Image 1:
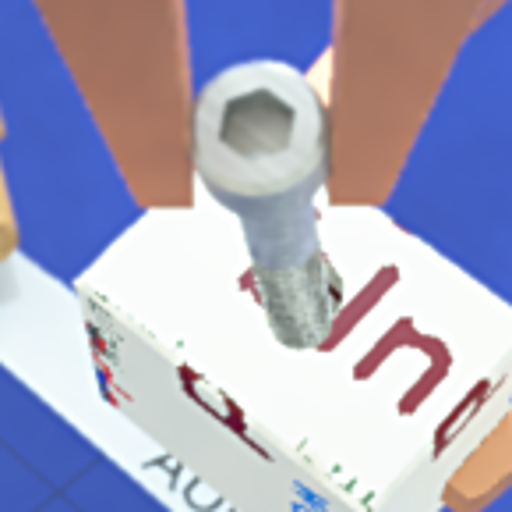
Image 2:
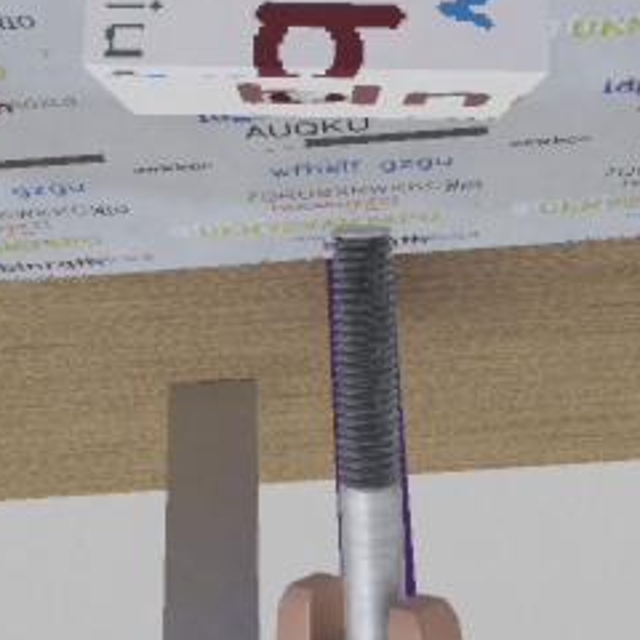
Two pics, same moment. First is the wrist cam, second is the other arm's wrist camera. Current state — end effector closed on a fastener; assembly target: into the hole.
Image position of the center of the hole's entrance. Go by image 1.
(306, 290)
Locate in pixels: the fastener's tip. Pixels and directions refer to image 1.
(300, 320)
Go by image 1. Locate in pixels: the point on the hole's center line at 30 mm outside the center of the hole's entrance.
(314, 121)
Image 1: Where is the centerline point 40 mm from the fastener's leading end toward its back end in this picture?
(263, 151)
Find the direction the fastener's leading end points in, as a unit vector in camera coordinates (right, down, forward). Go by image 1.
[0.09, 0.27, 0.96]
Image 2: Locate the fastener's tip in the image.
(361, 229)
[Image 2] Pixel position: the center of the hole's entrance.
(308, 97)
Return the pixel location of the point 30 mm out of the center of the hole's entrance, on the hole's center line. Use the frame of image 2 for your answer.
(301, 447)
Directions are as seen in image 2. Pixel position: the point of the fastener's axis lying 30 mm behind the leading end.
(373, 552)
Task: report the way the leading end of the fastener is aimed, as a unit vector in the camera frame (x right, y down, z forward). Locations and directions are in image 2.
[-0.04, -1.00, 0.04]
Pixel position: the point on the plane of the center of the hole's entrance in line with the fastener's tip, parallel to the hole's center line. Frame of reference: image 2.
(362, 109)
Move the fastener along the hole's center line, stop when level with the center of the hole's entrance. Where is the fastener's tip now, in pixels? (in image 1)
(298, 373)
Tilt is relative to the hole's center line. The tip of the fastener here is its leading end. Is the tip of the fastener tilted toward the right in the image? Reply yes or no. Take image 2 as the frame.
no
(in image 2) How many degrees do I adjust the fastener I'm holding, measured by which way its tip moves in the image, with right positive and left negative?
2.8°
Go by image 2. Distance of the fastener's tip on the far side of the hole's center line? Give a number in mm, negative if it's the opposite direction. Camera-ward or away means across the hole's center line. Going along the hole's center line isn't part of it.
7.5
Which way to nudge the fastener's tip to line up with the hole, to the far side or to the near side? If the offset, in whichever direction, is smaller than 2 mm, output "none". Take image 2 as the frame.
near side
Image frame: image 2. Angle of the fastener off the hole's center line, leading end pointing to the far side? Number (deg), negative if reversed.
-10.6
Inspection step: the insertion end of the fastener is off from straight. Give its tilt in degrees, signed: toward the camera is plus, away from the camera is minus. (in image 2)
10.6°
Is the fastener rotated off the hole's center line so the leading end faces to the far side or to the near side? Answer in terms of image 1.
far side
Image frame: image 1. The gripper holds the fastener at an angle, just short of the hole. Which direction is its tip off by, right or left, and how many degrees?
Right, 4.1 degrees
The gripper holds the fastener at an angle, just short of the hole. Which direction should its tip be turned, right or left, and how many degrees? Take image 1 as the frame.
Left, 4.1 degrees
